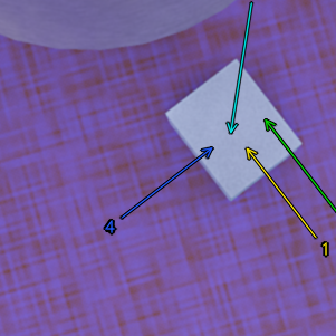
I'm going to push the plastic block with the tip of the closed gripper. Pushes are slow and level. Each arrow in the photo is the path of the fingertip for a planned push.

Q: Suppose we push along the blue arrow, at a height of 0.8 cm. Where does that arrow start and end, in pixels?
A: From (121, 217) to (211, 148)

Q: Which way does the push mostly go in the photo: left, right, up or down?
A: right

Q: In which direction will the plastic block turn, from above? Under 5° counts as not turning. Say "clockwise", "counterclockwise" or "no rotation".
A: no rotation
